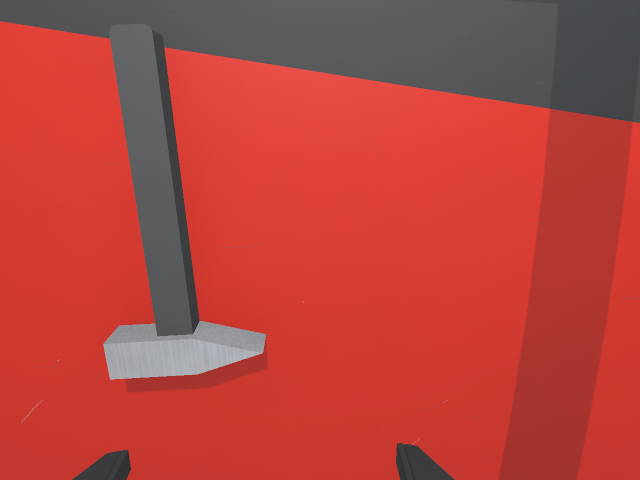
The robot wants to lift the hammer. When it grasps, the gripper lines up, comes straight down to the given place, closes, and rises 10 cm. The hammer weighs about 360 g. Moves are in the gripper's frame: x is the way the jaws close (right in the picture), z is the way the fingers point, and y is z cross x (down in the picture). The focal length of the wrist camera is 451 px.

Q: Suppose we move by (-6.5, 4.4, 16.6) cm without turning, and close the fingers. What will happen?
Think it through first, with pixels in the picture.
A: Open fingertips: (131, 320) and (235, 318)
Their height above the table: 0.9 cm
Way in: clear.
The fingers overlap it by 0.9 cm from their tips.
Width at the pads: 2.0 cm
Once gripped, the pads press on it head-on.
Weight: about 360 g
Center of mass: (173, 332), 0.7 cm horizontally from the middle of where it's gripped
The pads can hold that.
Answer: It's held firmly, and lifts cleanly.

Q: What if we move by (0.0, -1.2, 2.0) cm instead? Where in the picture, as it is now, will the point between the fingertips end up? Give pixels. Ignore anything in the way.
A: (269, 366)

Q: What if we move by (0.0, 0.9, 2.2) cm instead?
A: (271, 425)
